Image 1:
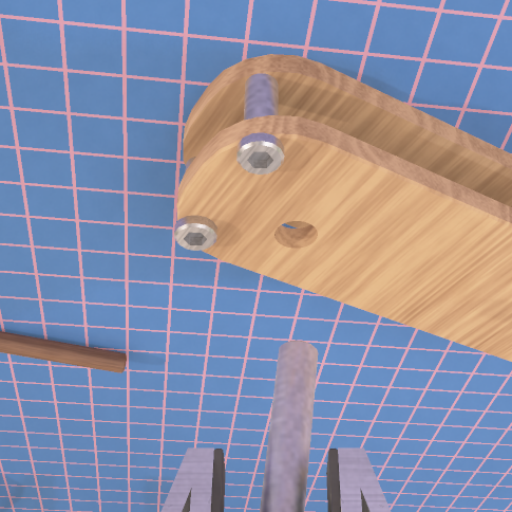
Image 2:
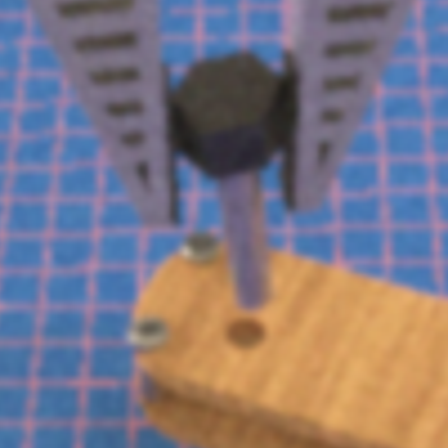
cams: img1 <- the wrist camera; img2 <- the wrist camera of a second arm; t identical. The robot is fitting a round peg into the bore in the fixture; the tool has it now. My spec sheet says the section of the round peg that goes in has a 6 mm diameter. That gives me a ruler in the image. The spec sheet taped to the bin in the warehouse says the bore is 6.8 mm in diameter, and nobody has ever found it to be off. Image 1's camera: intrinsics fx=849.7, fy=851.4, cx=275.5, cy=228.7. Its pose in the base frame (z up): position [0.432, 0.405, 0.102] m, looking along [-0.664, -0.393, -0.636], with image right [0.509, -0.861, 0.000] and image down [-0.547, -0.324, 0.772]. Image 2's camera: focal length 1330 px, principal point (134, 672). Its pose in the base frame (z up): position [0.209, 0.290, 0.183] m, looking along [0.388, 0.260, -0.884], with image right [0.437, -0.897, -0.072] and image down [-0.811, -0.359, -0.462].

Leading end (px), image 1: (298, 349)
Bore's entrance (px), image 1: (296, 234)
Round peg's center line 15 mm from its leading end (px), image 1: (289, 441)
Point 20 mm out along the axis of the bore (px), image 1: (298, 344)
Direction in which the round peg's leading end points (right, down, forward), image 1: [0.10, -0.77, 0.63]
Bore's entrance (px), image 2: (246, 333)
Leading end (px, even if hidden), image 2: (254, 297)
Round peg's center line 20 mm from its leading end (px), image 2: (240, 194)
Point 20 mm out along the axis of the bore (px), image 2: (246, 240)
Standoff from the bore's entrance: 16.2 mm
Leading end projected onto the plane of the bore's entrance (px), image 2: (254, 370)
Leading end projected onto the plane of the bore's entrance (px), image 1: (297, 264)
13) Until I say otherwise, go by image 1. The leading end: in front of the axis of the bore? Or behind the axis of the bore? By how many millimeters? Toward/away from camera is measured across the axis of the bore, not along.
7.6 mm behind
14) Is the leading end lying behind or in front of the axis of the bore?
Behind
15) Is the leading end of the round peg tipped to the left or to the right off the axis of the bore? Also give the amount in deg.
6° right
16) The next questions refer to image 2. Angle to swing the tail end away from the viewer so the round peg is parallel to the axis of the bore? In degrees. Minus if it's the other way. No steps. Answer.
1
